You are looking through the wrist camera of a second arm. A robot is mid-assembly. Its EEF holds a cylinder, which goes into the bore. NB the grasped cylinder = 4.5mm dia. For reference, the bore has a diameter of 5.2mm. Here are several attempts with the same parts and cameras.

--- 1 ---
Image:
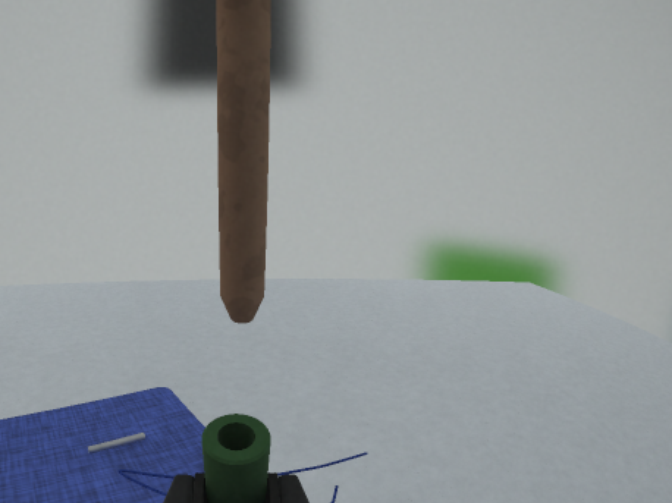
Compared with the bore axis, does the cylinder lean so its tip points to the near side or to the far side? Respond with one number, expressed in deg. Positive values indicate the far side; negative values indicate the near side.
0

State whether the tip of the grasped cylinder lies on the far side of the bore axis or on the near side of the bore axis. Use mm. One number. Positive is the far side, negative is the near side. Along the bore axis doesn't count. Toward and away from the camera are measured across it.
-1

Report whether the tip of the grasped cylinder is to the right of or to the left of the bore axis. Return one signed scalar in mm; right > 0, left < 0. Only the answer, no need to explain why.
1

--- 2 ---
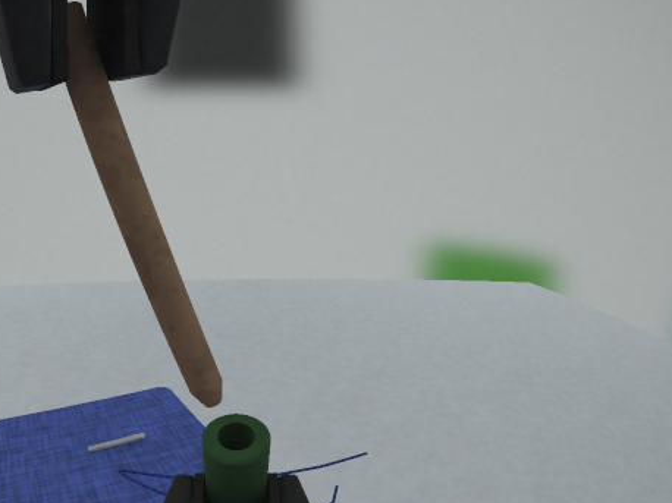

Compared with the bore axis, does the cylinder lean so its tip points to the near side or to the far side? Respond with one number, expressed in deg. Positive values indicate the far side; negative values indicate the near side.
-8

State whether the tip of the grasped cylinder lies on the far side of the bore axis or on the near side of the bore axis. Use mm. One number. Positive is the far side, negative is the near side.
2

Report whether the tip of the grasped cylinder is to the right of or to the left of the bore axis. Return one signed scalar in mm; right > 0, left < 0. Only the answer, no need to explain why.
-3

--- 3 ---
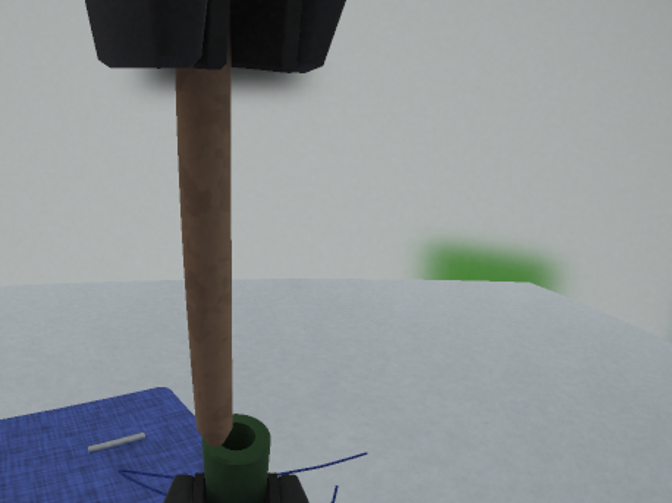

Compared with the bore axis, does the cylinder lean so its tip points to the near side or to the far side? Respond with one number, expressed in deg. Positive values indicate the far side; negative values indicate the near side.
0

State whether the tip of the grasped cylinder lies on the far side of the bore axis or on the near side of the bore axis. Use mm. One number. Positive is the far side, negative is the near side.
-3

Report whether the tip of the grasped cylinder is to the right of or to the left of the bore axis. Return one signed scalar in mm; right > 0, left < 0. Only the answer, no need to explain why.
-3

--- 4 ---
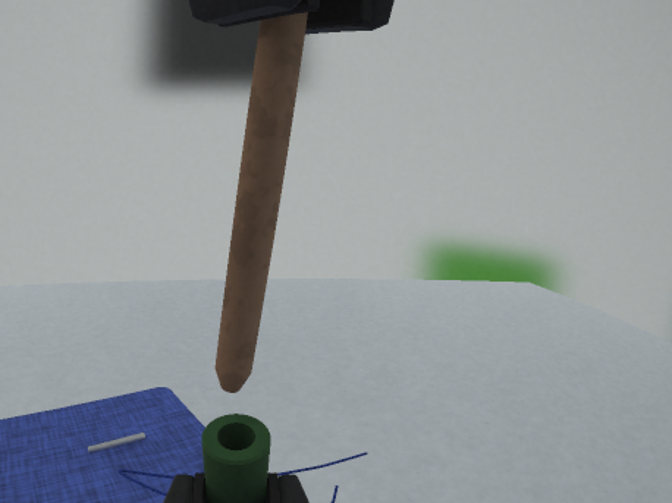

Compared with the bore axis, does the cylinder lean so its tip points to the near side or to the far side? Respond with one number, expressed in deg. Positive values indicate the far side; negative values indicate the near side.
-6

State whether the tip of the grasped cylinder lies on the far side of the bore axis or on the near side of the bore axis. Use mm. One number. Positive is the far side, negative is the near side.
1

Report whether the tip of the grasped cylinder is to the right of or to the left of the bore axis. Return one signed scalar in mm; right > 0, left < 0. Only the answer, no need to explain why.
-1

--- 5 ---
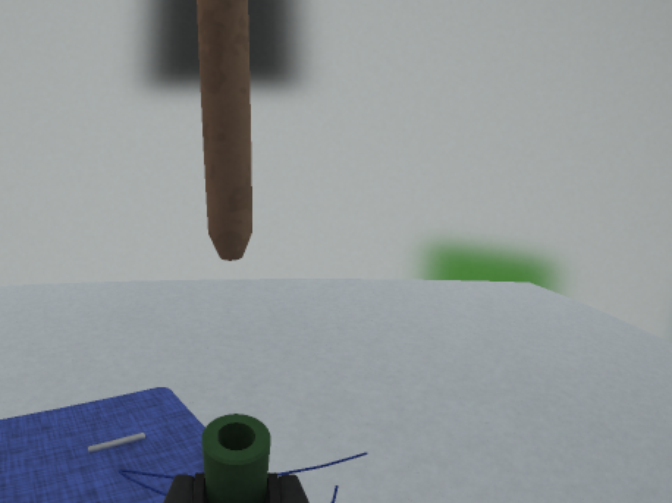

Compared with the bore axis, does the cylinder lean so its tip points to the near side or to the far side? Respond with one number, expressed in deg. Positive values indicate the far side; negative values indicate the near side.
1

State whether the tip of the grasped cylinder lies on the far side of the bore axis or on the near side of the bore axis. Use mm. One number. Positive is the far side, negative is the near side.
2

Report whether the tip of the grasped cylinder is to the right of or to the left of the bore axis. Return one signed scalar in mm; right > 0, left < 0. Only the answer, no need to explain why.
-1

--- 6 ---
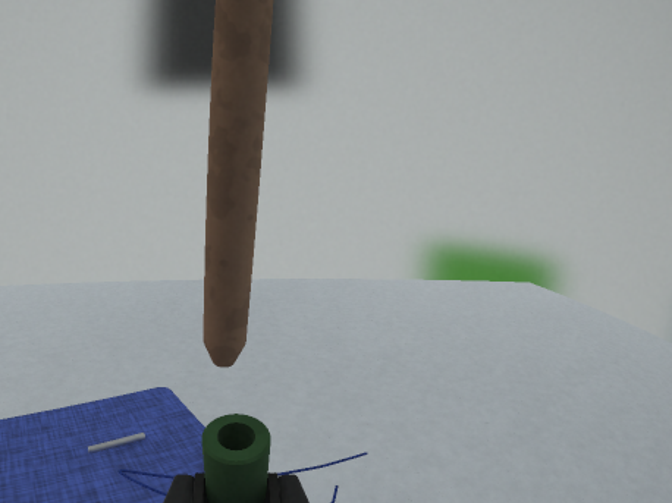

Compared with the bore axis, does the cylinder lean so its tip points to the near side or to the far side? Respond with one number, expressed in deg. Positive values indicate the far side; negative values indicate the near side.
1

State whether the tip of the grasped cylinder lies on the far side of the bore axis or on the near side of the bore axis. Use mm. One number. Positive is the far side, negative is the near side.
-3

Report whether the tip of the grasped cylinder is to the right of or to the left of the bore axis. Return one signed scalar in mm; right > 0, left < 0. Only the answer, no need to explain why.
-1
